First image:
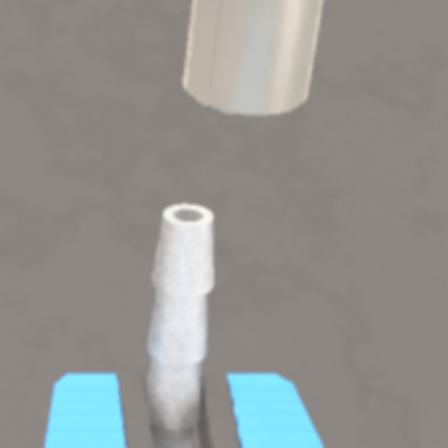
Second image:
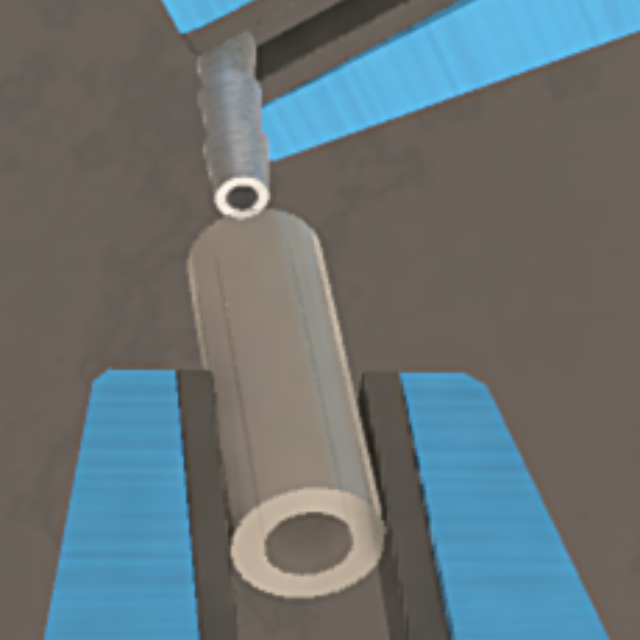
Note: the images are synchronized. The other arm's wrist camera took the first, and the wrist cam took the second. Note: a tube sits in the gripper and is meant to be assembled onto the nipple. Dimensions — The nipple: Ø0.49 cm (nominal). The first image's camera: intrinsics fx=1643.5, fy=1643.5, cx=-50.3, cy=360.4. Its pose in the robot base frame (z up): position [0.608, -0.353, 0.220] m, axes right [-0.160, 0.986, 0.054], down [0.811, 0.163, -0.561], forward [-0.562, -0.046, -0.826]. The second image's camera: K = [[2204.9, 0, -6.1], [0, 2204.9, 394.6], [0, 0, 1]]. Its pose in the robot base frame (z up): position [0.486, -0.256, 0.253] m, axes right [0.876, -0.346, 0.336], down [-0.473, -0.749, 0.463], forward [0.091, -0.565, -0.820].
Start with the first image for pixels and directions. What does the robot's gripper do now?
Swing the tube's rear end 2° left and 3° away from the camera, pivoting on its leading end. Move the tube 3.4 mm left and 0.8 mm away from the camera. Then push it straight on.
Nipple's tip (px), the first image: [188, 215]
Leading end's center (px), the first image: [244, 91]
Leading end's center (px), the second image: [254, 259]
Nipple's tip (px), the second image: [242, 197]
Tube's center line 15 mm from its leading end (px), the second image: [282, 405]
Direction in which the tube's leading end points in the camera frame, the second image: [-0.03, -0.66, 0.75]
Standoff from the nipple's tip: 10.9 mm
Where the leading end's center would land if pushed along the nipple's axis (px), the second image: [242, 160]
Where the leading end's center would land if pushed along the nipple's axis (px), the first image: [231, 223]
